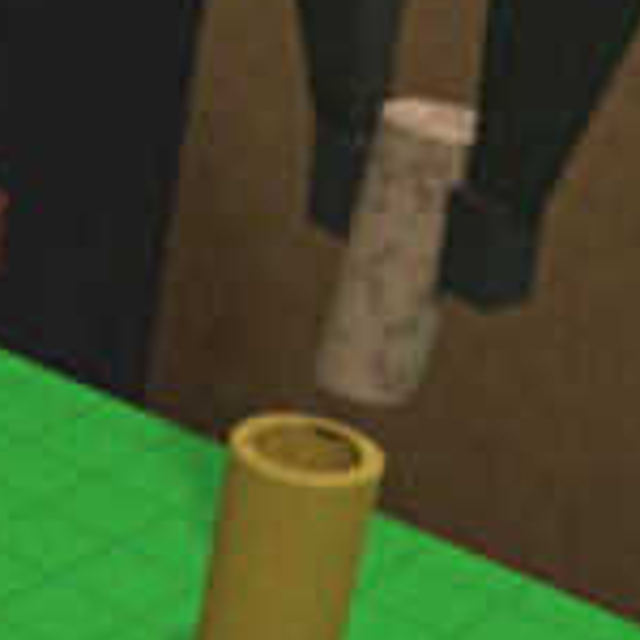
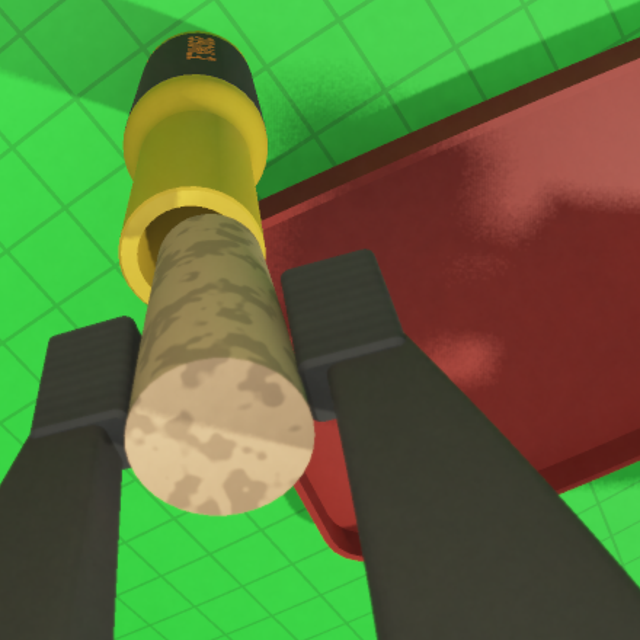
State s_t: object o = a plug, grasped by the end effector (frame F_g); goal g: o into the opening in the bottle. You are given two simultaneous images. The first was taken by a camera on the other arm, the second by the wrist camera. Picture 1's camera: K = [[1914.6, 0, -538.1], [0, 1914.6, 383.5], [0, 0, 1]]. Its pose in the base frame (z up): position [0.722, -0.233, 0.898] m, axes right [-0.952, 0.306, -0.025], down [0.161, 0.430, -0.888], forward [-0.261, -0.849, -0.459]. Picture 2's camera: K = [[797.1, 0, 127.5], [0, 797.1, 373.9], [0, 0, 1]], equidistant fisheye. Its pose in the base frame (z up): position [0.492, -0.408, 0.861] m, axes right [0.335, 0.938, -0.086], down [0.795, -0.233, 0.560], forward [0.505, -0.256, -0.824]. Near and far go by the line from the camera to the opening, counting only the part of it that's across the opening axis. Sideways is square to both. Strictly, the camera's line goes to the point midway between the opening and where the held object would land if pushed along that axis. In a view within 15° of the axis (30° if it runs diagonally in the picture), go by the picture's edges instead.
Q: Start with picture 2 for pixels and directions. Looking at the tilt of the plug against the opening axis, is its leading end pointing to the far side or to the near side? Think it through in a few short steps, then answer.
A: If it were straight, the plug would be seen about 26° from end-on
It's seen about 22° from end-on
Its tail end leans 26 - 22 = 4° to the near side, so its leading end points to the far side
So: Far side
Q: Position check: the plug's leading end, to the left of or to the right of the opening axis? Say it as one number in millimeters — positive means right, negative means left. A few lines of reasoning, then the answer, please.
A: Leading end at (210, 264), opening at (191, 256)
Gap along the axis ≈ 11.9 mm
Pushed straight in, it lands at (210, 225)
Its miss has a component of 18.0 px right
Scale that way ≈ 7.33 px/mm
Offset = 18.0 / 7.33 = 2.5 mm
So: 2.5
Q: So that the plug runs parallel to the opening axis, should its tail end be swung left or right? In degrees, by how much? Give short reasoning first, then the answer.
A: Leading end at (210, 264)
30 mm back along its center line: (217, 389)
If it were straight, that would be at (211, 412)
The difference has a component of 5.5 px right
At about 11.2 px/mm, that's 5.5 / 11.2 = 0.5 mm
Its tail end leans asin(0.5 / 30) = 1° that way, so its leading end points left
So: 1° left
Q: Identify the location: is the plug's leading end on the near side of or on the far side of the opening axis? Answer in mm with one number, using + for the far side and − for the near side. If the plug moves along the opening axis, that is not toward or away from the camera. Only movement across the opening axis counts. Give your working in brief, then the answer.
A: Picture 2: leading end at (210, 264), opening at (191, 256)
Picture 1: leading end at (362, 381), opening at (306, 447)
Let g be the gap along the axis, d the offset away from picture 2's camera, and s the offset to the right in picture 2
s ≈ 2.4 mm
In picture 2 it looks 0.9 mm out along the axis: 0.43 g + 0.9 d - 0.02 s = 0.9
In picture 1 it looks 10.5 mm out along the axis: 0.89 g - 0.2 d - 0.41 s = 10.5
Solving: g = 11.9 mm, d = -4.6 mm
So: -4.6
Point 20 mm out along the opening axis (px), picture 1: (332, 321)
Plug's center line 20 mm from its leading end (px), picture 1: (404, 249)
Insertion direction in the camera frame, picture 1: [0.02, 0.89, 0.46]
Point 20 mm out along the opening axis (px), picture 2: (188, 331)
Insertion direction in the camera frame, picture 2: [0.09, -0.56, 0.82]
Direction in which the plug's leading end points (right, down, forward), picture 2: [0.07, -0.49, 0.87]
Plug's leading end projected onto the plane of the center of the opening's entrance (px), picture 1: (346, 455)
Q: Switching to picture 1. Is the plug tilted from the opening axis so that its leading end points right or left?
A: Left
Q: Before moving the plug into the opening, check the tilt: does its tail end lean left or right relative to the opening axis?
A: Right
